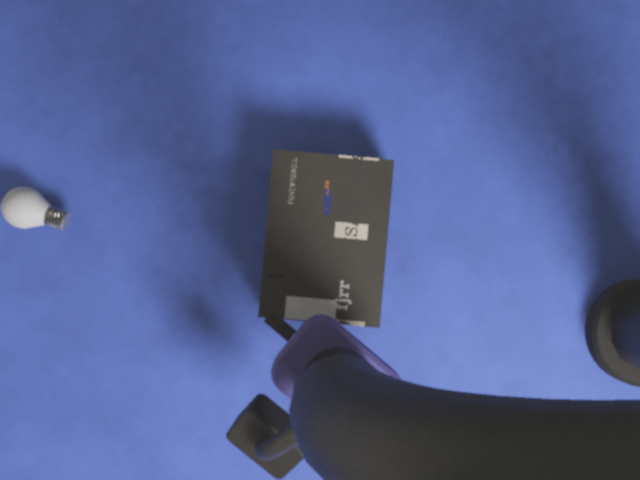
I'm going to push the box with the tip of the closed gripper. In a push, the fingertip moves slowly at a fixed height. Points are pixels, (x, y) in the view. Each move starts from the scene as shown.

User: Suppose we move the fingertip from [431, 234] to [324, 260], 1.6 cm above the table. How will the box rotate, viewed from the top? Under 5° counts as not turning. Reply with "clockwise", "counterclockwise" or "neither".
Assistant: clockwise

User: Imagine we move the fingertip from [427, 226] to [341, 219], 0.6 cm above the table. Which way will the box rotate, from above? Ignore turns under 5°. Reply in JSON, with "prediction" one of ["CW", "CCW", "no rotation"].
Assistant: {"prediction": "CCW"}

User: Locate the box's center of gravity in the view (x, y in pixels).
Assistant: [326, 239]
